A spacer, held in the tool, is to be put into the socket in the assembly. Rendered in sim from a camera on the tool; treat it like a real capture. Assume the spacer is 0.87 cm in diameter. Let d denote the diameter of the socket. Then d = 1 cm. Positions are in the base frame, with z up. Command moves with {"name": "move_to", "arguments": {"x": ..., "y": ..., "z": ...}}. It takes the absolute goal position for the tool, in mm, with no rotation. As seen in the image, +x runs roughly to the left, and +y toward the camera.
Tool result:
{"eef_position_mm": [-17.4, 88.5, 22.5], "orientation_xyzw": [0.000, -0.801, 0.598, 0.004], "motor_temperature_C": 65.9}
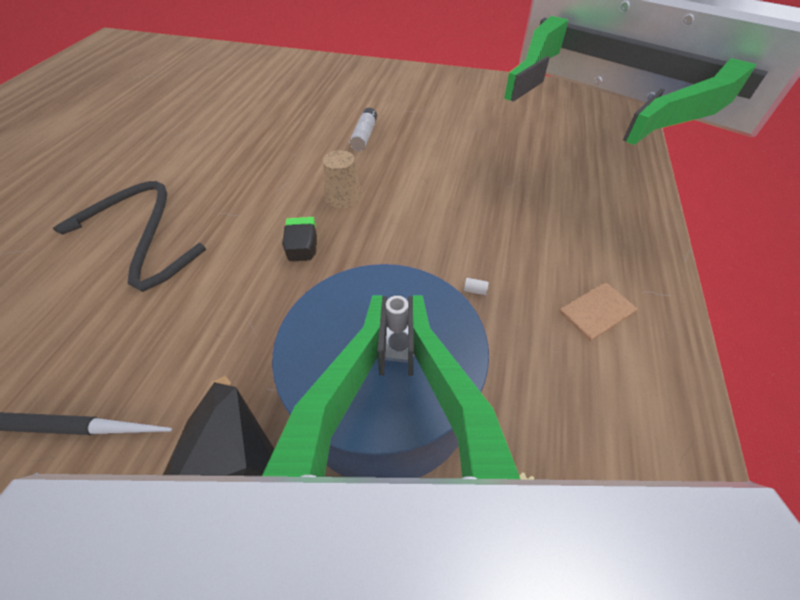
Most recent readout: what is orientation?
[0.000, -0.801, 0.598, 0.004]
